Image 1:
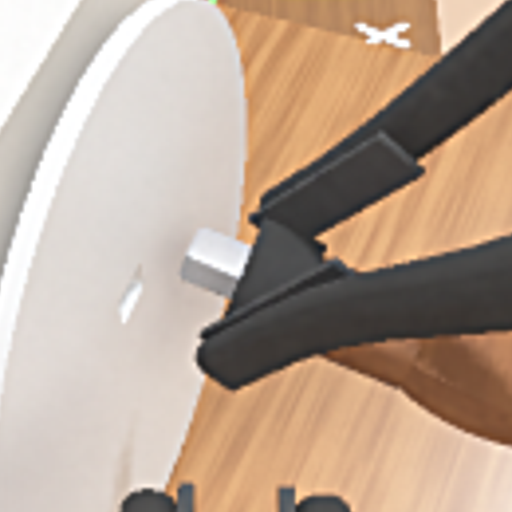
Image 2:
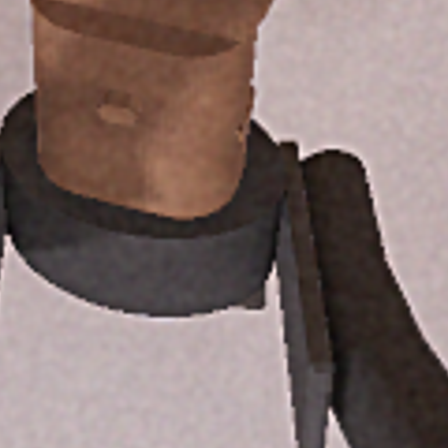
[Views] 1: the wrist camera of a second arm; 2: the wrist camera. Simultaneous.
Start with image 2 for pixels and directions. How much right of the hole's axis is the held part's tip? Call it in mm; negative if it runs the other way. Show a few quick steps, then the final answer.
Leading end at [138, 293], hole at [220, 279]
Gap along the axis ≈ 7.4 mm
Pushed straight in, it lands at [136, 316]
Its miss has a component of 77.6 px left
Scale that way ≈ 10.3 px/mm
Offset = 77.6 / 10.3 = 7.5 mm
Answer: -7.5

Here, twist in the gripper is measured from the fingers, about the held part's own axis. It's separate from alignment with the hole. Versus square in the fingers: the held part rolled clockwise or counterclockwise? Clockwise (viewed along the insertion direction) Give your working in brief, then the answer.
Across its leading end, its midline runs from [97, 283] to [178, 303]
Square in the fingers, that would run from [96, 292] to [180, 294]
So it's rolled about 16° clockwise
Answer: Clockwise

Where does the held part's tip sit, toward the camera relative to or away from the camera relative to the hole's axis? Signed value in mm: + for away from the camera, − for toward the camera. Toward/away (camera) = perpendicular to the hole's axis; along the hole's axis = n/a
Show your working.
Image 2: leading end at [138, 293], hole at [220, 279]
Image 1: leading end at [188, 251], hole at [131, 292]
Let g be the gap along the axis, d the offset away from image 2's camera, and s the offset to the right in image 2
s ≈ -7.5 mm
In image 2 it looks -2.9 mm out along the axis: 0.32 g + 0.95 d + 0.07 s = -2.9
In image 1 it looks 7.4 mm out along the axis: 0.95 g + 0.23 d - 0.2 s = 7.4
Solving: g = 7.4 mm, d = -5.0 mm
Answer: -5.0

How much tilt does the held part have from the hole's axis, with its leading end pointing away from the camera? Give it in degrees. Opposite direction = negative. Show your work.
Leading end at [138, 293]
30 mm back along its center line: [143, 80]
If it were straight, that would be at [147, 173]
The difference has a component of 97.2 px away from the camera
At about 11.89 px/mm, that's 97.2 / 11.89 = 8.2 mm
Its back end leans asin(8.2 / 30) = 16° that way, so its leading end points toward the camera
Answer: -16

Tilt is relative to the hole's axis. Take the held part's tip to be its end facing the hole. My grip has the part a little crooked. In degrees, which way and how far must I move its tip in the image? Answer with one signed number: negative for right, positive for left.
3°

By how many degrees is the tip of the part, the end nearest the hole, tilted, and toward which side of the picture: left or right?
3° to the right

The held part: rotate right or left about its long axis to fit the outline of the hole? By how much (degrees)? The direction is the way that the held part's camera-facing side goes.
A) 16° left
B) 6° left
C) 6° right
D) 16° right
D

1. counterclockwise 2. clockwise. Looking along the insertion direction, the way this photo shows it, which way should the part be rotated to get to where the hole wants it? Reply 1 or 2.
1

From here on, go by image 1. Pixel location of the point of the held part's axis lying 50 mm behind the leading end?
[468, 367]

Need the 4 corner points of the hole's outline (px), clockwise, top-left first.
[140, 260], [143, 282], [123, 324], [119, 303]

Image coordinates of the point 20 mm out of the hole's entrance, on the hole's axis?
[246, 321]

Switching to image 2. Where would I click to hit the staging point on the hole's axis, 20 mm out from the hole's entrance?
[236, 207]

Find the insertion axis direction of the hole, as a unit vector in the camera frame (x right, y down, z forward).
[-0.02, 0.52, 0.86]

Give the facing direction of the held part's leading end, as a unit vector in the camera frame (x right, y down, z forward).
[-0.01, 0.73, 0.68]

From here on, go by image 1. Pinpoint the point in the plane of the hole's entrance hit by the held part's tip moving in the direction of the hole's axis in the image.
[147, 241]

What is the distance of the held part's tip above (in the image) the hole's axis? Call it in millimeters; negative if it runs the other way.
8.9

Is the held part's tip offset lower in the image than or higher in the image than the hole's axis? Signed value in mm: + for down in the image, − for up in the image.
-8.9
